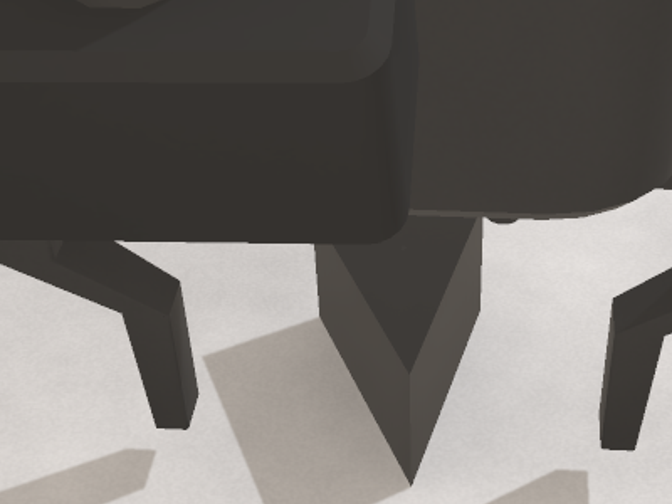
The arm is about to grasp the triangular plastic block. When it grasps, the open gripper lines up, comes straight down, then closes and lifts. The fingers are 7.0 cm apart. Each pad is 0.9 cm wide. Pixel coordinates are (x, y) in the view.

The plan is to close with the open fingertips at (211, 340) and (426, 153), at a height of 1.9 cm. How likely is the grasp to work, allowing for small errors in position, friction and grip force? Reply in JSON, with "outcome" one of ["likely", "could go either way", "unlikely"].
{"outcome": "could go either way"}
